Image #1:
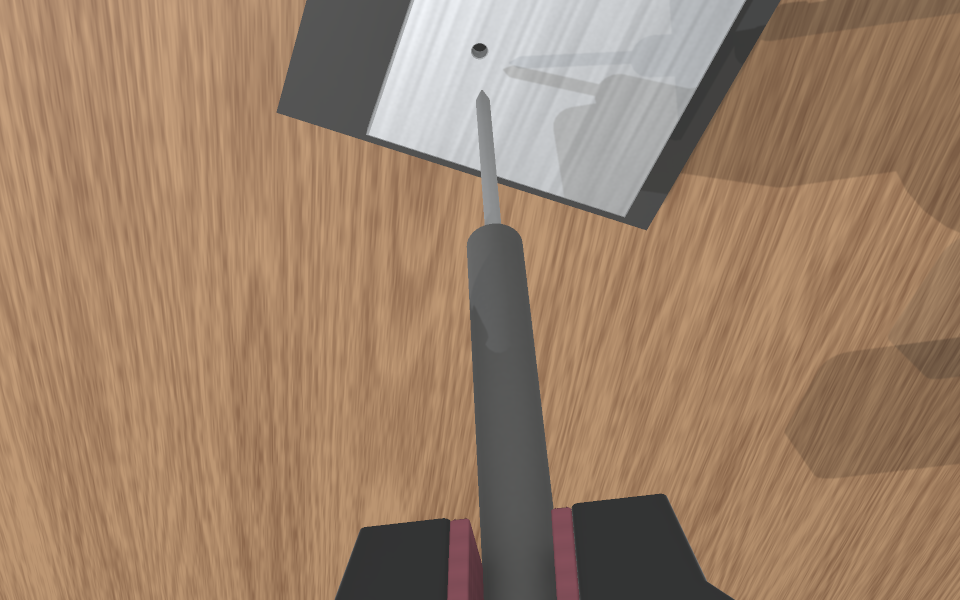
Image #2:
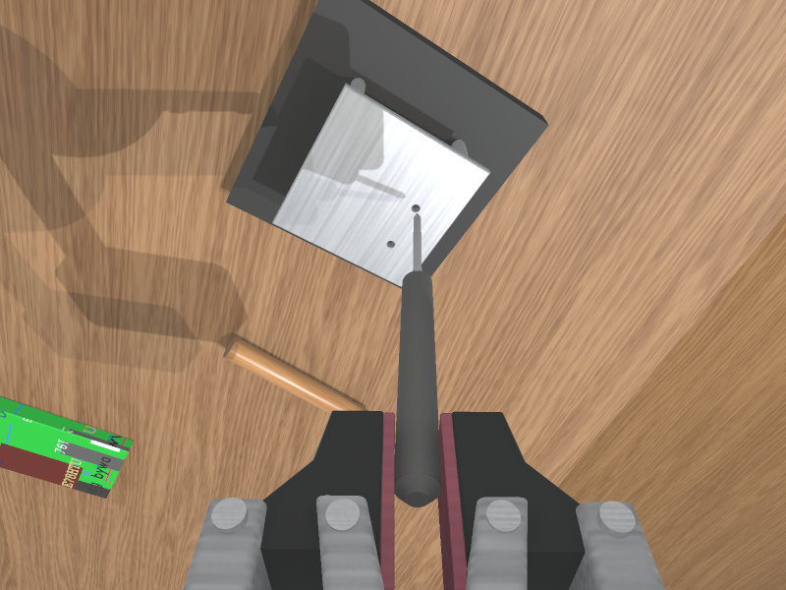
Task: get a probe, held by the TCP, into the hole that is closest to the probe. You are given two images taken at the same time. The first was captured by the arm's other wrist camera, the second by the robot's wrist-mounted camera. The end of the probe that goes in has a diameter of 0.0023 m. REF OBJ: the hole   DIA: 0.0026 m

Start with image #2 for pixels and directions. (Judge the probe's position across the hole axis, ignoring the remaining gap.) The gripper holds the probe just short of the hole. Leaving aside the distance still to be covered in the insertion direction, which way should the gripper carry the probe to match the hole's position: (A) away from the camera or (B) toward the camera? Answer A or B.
A
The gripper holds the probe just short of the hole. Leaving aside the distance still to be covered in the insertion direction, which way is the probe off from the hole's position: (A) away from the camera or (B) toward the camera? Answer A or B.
B
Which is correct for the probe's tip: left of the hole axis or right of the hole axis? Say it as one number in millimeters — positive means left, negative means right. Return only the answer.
-0.4
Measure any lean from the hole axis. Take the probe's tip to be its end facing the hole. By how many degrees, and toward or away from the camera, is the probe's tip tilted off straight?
3 degrees, away from the camera.
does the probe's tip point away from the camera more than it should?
yes
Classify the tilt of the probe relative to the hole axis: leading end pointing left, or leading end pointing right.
Right
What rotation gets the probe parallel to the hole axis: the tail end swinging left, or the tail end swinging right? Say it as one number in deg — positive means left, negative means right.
-2
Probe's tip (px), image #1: (481,90)
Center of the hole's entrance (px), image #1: (479,51)
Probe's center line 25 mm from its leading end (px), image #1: (489,177)
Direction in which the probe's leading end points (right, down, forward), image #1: [-0.04, -0.66, 0.75]
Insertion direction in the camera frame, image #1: [0.00, -0.63, 0.78]
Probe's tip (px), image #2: (417,213)
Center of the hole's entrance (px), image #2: (415,208)
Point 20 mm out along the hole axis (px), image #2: (417,239)
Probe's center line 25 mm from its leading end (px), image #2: (417,252)
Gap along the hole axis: 8.9 mm
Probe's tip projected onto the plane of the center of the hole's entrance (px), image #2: (416,200)
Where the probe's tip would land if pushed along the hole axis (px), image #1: (481,66)
